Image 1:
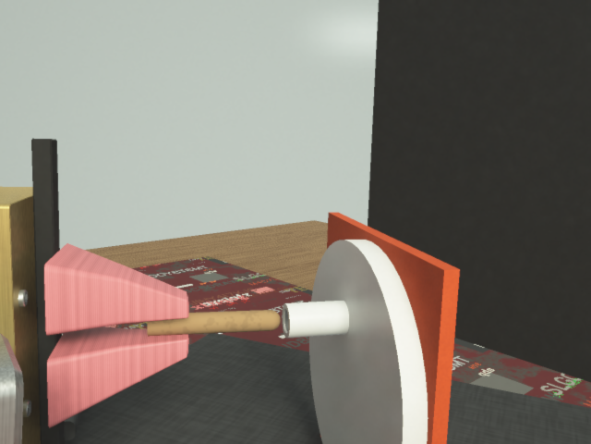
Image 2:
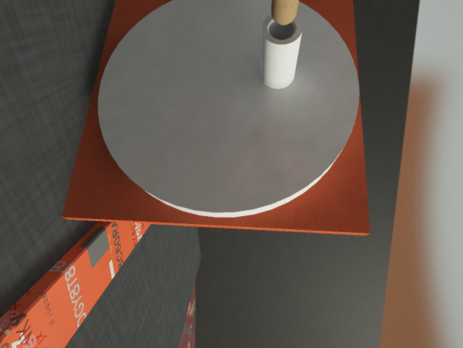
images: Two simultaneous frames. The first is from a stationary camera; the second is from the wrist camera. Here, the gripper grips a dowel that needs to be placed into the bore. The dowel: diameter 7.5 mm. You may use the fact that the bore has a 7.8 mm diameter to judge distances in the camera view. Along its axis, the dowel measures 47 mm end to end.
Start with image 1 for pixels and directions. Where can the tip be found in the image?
[280, 319]
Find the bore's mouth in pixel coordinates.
[285, 320]
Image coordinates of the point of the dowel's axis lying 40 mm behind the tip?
[168, 324]
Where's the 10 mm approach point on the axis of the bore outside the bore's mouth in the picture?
[258, 322]
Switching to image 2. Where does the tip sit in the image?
[283, 21]
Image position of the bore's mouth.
[281, 28]
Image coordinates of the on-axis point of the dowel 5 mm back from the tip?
[284, 6]
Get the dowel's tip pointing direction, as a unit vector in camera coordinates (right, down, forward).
[0.05, 0.36, 0.93]
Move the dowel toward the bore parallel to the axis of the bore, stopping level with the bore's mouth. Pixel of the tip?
[282, 26]
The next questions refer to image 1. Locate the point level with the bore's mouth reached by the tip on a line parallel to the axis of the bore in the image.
[285, 319]
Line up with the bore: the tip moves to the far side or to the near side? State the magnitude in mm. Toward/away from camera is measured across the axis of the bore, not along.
Near side, 0.5 mm
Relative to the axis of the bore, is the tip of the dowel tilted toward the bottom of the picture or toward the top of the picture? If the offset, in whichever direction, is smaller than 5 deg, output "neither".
neither
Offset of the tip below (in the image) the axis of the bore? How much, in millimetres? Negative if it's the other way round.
-0.4
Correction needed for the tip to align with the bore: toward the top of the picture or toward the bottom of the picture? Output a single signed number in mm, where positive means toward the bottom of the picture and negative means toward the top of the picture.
+0.4
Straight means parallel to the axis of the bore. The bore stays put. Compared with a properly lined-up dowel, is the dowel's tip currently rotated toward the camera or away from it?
The tip is rotated 2° toward the camera.
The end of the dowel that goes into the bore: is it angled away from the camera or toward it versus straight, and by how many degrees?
Toward the camera, 2°
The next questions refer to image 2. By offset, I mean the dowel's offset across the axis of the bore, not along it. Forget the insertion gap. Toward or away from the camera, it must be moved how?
Toward the camera
